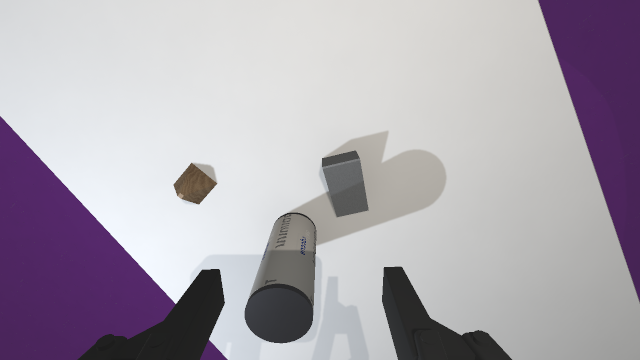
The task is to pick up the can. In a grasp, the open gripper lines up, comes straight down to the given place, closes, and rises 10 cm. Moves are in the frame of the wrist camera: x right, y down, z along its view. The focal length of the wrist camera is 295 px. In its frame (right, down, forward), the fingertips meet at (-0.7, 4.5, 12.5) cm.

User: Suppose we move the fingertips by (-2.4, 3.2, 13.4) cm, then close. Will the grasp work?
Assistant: Yes
